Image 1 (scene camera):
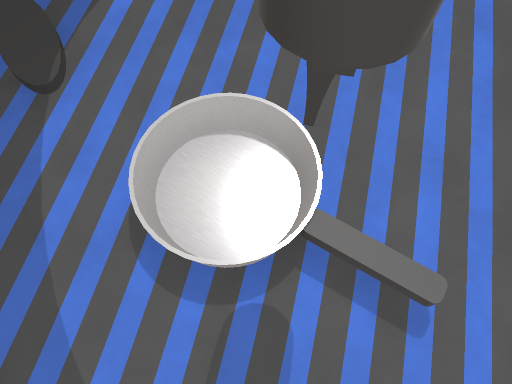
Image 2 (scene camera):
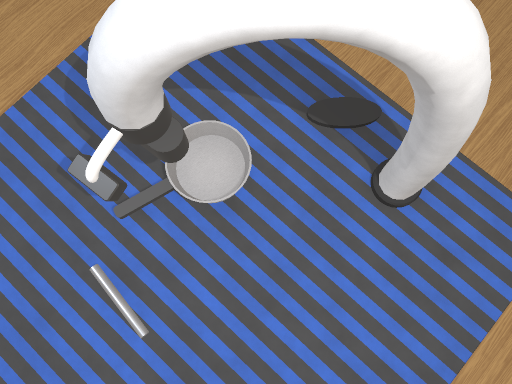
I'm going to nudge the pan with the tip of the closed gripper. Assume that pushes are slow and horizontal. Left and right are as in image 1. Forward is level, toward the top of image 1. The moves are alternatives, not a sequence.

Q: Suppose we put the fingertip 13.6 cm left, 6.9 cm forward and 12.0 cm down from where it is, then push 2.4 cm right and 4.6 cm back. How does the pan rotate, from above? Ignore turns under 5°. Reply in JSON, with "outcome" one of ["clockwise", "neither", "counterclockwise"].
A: {"outcome": "counterclockwise"}

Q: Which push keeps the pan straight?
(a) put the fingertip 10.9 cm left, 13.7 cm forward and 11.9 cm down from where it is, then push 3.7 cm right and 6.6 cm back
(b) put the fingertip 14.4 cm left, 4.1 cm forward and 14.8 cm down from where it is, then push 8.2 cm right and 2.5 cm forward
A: (a)

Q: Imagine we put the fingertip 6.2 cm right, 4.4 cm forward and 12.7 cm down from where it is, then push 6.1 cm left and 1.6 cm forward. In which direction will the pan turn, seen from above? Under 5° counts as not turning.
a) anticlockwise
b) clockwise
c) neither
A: a

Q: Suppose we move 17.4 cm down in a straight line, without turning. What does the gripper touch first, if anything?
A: The pan

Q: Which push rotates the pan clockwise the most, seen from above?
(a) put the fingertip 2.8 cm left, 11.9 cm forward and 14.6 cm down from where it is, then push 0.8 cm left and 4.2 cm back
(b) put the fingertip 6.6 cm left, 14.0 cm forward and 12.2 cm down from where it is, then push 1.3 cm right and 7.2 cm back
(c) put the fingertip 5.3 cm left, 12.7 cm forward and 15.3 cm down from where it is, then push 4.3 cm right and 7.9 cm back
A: (c)

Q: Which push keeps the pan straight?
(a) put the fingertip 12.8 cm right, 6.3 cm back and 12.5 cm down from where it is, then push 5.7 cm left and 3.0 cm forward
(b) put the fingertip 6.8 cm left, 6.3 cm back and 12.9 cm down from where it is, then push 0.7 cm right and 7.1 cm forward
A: (a)

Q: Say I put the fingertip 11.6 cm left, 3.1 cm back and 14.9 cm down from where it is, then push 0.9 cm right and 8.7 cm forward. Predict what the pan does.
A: It slides, and turns clockwise by about 35° (seen from above).

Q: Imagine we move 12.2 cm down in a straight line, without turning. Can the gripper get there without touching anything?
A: Yes

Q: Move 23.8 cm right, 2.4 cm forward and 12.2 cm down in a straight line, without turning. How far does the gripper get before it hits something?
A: All the way

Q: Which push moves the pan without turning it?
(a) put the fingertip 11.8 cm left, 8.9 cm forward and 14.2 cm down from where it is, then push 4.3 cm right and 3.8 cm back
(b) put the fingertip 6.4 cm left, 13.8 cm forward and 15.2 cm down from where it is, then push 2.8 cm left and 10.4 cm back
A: (a)
